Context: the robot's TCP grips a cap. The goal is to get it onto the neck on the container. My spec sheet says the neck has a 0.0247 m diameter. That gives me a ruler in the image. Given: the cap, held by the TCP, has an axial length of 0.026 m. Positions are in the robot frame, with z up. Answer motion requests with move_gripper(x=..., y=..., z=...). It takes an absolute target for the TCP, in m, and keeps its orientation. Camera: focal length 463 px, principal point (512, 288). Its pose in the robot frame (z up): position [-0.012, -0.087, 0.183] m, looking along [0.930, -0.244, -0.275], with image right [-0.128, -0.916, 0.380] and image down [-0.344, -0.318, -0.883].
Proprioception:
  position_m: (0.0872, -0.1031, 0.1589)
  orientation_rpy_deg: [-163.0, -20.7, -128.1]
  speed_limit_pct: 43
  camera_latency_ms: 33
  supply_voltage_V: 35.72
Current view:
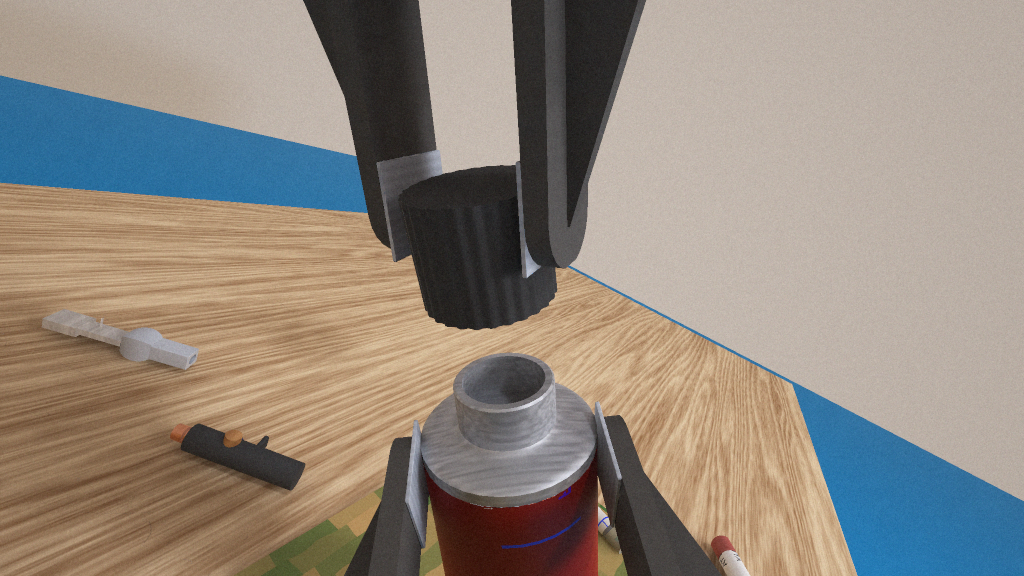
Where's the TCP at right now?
(0.0872, -0.1031, 0.1589)

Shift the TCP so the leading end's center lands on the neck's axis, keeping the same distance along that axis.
move_gripper(x=0.0821, y=-0.1038, z=0.1590)

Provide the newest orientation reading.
[-163.0, -20.7, -128.1]

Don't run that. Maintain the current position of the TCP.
move_gripper(x=0.0872, y=-0.1031, z=0.1589)
